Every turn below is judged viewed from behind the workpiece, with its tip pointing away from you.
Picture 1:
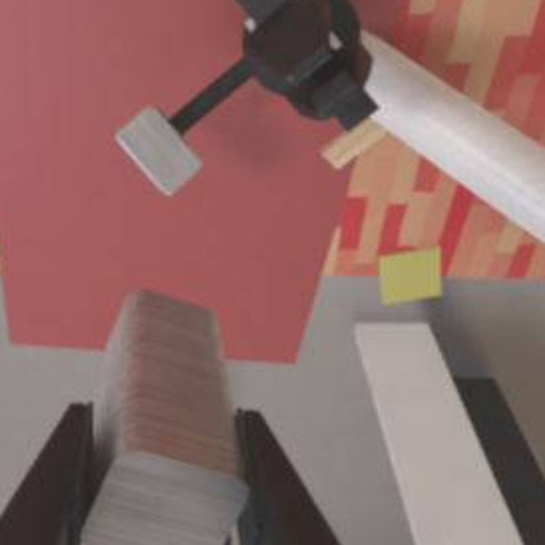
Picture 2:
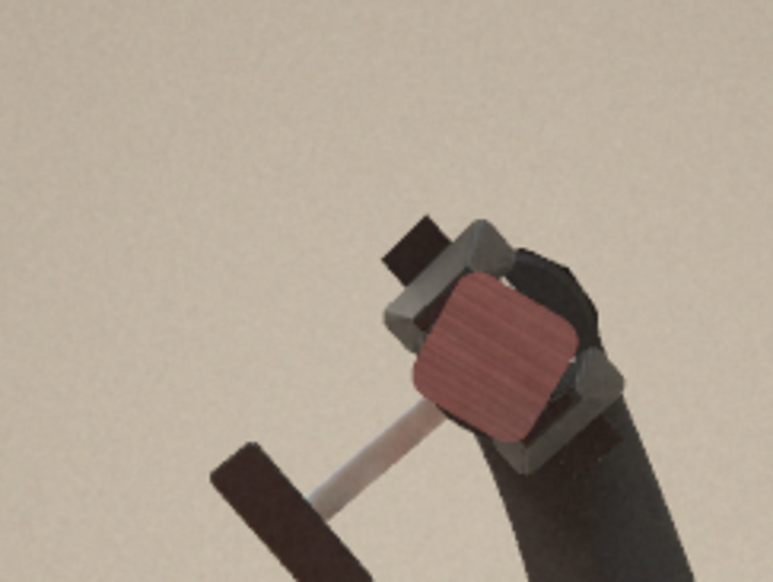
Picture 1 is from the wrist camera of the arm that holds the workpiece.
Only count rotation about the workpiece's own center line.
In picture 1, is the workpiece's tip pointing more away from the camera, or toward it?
away

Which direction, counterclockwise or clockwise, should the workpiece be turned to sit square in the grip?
counterclockwise

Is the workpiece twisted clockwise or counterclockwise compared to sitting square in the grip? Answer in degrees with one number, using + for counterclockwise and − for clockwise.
-18
